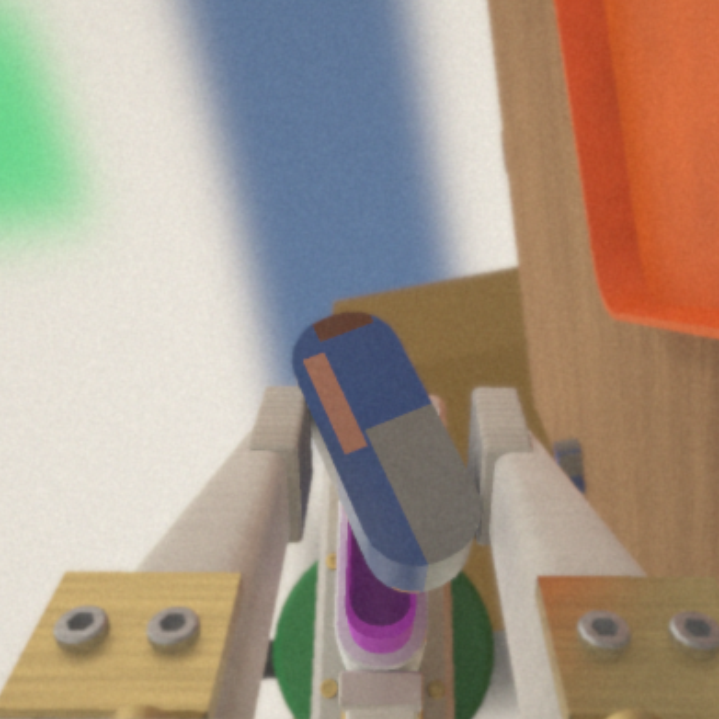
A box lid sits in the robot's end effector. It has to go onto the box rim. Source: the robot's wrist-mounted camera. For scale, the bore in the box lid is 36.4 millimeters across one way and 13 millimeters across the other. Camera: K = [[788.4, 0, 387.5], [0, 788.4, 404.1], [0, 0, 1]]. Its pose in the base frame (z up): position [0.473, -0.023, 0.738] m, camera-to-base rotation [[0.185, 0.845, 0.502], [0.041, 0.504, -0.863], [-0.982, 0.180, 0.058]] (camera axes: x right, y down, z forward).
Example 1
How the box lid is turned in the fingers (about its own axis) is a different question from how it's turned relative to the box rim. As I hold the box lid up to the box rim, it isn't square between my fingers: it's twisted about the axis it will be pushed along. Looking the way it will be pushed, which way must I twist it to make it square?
Clockwise
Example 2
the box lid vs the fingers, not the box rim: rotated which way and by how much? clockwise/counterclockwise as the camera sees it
counterclockwise, 24°
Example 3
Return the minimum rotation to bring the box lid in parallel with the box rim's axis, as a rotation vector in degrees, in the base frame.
[0, 0, 0]
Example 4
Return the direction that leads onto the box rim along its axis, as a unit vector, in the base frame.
[0.82, -0.55, 0.13]
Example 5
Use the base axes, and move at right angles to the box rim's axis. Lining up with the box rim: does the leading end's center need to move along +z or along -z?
+z
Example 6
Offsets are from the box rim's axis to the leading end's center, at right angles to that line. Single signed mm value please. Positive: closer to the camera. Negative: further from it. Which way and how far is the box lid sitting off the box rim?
-2.4
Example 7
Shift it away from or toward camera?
Toward
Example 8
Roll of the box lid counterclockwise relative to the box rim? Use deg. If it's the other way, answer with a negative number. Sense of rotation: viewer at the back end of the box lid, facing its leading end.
24
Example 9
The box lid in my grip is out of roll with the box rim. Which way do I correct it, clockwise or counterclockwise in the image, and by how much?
Clockwise, by 24°.
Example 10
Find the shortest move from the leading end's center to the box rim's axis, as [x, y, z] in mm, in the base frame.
[1.2, 2.0, 0.6]
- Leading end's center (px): [382, 470]
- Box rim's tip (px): [381, 537]
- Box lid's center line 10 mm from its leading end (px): [382, 444]
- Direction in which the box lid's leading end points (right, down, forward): [0.00, 0.44, 0.90]
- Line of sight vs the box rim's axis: 17°
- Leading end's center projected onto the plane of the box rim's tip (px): [383, 524]
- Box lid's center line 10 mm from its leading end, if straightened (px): [382, 443]
